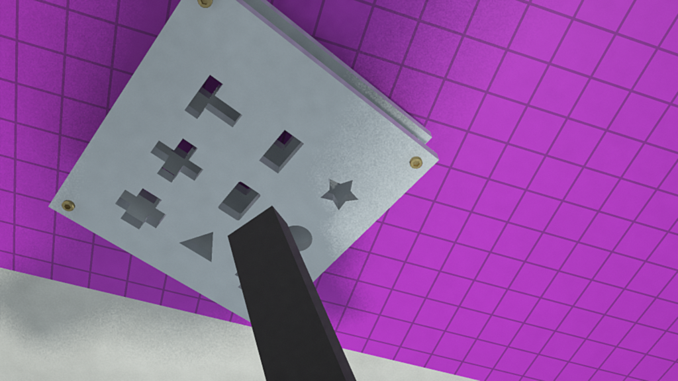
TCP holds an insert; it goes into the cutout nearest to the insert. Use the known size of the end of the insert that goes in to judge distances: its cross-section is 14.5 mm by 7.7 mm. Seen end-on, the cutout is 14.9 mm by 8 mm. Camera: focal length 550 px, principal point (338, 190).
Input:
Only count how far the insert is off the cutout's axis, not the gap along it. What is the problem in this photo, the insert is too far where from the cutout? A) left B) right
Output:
A

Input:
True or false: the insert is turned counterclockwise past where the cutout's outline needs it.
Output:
False

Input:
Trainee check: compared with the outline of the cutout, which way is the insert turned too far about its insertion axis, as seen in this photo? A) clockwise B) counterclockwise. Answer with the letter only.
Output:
A

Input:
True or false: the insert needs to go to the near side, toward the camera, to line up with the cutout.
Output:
True

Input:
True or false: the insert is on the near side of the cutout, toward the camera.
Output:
False

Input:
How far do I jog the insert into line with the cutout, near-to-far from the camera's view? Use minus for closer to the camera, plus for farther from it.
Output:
-1.9 mm

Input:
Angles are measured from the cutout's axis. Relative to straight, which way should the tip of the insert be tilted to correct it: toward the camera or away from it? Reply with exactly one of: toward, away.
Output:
toward

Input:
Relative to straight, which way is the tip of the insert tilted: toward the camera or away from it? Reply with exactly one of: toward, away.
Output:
away

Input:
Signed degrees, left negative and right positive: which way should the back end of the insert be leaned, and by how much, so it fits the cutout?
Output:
-18.3°

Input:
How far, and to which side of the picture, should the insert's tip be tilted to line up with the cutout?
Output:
18.3° to the right
